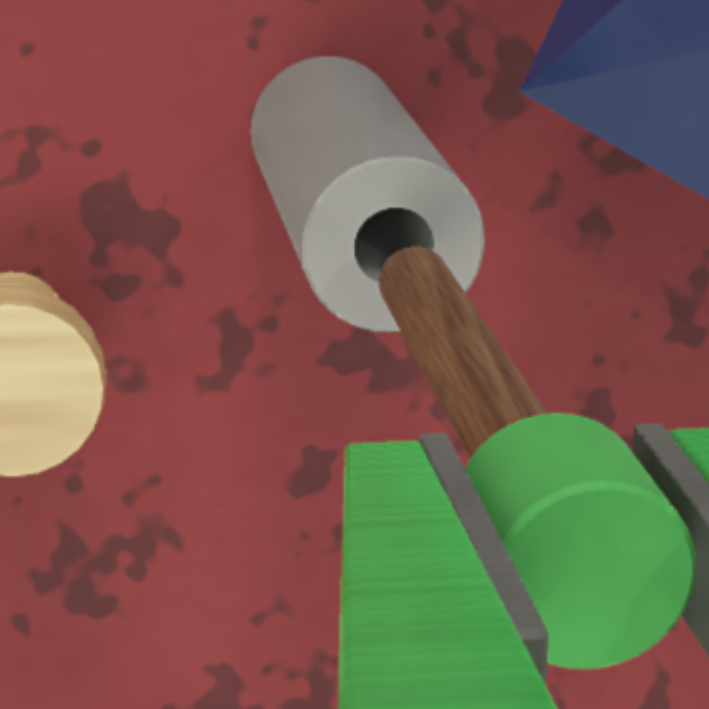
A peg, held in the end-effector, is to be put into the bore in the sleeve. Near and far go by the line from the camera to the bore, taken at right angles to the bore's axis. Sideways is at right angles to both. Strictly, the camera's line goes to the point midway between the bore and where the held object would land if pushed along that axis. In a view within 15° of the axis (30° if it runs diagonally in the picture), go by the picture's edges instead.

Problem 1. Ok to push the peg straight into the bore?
Yes. It's lined up and straight, so slide it straight in.
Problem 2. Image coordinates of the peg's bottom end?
(413, 280)
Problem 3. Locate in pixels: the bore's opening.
(393, 246)
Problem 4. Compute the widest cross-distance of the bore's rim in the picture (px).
81 px
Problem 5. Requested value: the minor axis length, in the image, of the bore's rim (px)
75 px
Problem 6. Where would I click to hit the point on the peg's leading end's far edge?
(430, 309)
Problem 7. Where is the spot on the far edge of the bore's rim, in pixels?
(413, 278)
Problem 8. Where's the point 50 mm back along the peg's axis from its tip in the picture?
(522, 458)
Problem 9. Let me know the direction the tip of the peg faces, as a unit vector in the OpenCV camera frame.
[-0.06, -0.30, 0.95]
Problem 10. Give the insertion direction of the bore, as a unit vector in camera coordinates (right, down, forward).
[-0.06, -0.30, 0.95]
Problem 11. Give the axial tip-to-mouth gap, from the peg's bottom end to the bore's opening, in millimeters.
12.0 mm
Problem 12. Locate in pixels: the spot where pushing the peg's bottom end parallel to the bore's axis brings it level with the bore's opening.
(395, 248)
